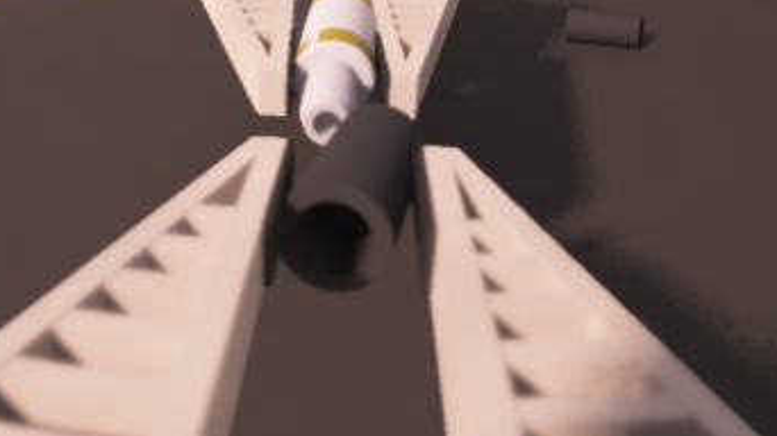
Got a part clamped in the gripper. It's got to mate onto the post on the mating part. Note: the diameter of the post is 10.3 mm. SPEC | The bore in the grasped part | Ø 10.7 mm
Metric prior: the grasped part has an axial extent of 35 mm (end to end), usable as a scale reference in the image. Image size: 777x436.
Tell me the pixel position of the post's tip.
[326, 124]
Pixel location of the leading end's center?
[379, 147]
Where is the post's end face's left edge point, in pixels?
[303, 122]
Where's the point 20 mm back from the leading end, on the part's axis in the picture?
[355, 194]
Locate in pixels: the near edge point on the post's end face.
[327, 102]
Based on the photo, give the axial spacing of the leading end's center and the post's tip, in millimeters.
6.8
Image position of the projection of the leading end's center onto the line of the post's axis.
[324, 140]
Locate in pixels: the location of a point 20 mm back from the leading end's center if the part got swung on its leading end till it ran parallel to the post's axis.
[380, 206]
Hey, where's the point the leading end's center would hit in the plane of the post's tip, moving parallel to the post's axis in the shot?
[379, 131]
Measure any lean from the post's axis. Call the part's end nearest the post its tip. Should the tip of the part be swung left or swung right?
It should be swung left.
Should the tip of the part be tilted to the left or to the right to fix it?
The tip should be tilted to the left.
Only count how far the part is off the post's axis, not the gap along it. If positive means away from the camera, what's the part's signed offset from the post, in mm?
+0.7 mm
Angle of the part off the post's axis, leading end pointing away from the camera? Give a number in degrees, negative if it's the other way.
4
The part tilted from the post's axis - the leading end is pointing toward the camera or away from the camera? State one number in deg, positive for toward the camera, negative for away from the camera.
-4
